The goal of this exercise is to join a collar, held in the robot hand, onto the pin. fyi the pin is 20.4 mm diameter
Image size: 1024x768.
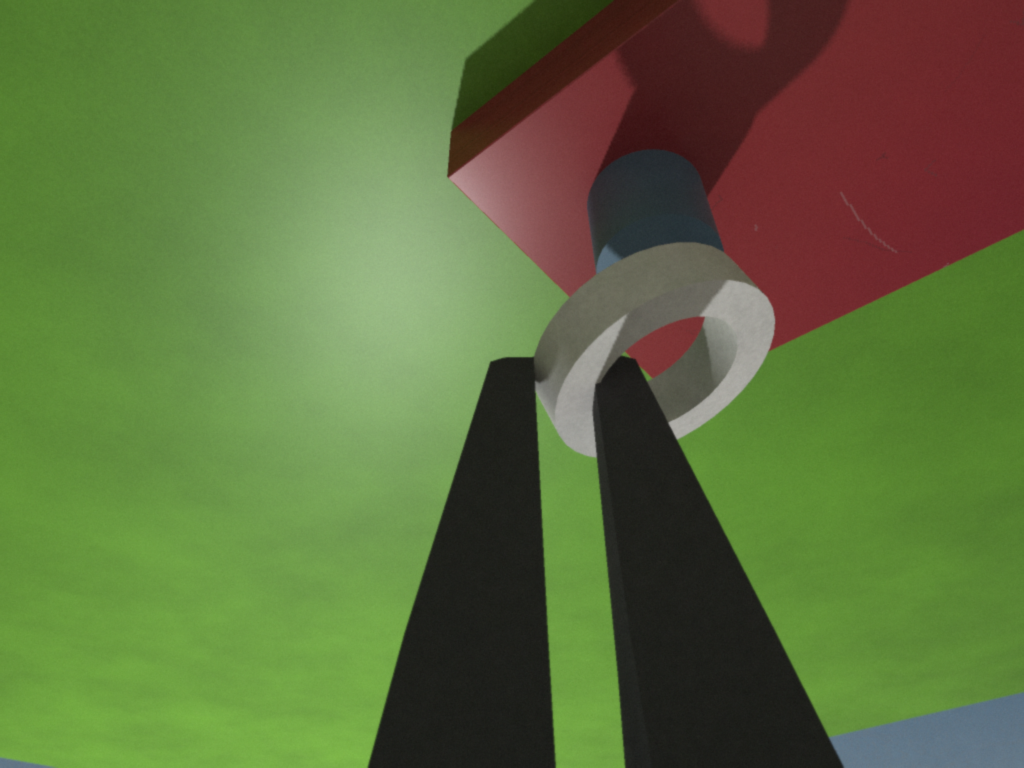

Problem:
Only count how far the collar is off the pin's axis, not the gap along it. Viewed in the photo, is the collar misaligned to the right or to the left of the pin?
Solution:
Left
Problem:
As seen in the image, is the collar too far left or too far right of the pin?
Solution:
Too far left
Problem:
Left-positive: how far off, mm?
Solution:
5 mm
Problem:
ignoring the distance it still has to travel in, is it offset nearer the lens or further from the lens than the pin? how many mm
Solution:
nearer the lens, 2 mm
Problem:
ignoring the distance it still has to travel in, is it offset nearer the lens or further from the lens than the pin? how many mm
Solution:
nearer the lens, 2 mm
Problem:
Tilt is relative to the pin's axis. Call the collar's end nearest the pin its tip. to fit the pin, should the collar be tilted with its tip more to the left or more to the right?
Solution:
right
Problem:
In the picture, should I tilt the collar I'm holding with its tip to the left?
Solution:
No
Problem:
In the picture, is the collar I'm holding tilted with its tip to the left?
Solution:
Yes
